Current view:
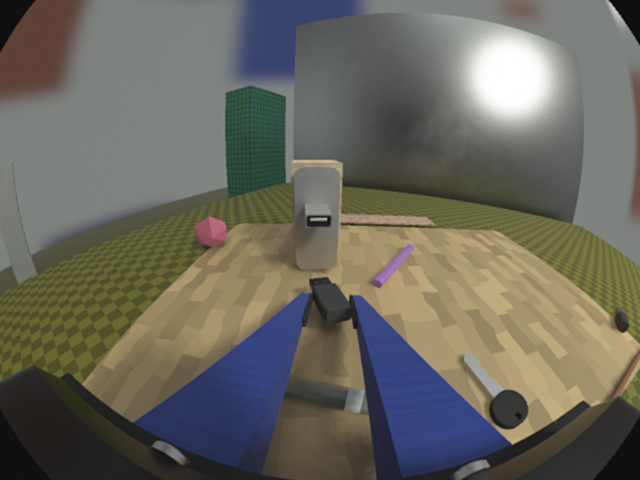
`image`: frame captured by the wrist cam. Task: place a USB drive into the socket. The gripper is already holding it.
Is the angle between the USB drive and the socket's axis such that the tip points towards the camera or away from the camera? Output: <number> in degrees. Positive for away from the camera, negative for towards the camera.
1
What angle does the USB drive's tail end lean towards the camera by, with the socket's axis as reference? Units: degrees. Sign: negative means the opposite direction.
1
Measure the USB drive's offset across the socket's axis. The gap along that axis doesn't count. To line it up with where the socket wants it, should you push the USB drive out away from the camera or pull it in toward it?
Pull in
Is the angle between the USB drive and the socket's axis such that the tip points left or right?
left
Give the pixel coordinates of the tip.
[318, 280]
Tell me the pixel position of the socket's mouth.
[318, 221]
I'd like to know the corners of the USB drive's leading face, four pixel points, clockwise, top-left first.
[308, 278], [327, 276], [327, 282], [308, 285]
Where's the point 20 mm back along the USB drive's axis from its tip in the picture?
[328, 298]
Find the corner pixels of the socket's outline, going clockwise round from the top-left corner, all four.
[308, 217], [329, 217], [329, 224], [308, 225]
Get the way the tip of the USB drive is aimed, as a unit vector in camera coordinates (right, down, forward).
[-0.29, -0.29, 0.91]
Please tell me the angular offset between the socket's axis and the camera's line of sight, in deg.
18°
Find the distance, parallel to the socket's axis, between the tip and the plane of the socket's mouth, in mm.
9 mm
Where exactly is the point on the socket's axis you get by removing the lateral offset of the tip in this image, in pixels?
[319, 225]
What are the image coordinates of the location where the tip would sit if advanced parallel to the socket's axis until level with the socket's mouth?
[317, 273]
